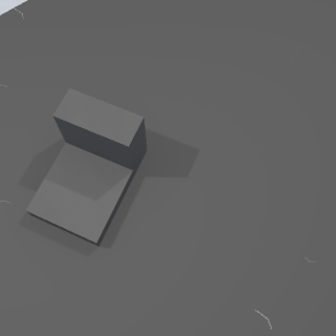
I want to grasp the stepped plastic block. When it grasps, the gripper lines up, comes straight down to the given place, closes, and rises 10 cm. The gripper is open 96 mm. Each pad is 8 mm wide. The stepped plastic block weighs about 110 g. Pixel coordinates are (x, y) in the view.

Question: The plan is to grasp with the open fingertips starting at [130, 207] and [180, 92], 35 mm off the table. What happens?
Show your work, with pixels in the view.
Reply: Way in: clear.
Between the pads: nothing. They close 9 mm to the side of it.
Answer: The fingers miss it, and close on air.
